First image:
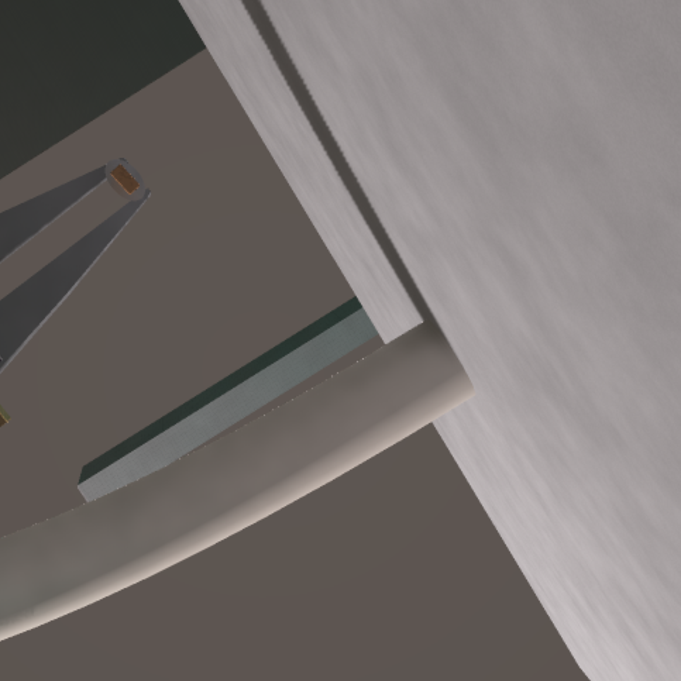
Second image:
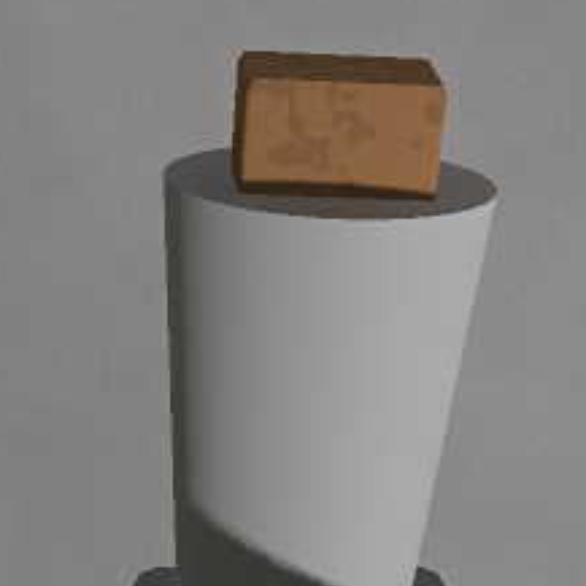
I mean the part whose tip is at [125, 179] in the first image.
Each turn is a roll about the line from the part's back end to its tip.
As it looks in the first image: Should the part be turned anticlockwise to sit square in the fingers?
no
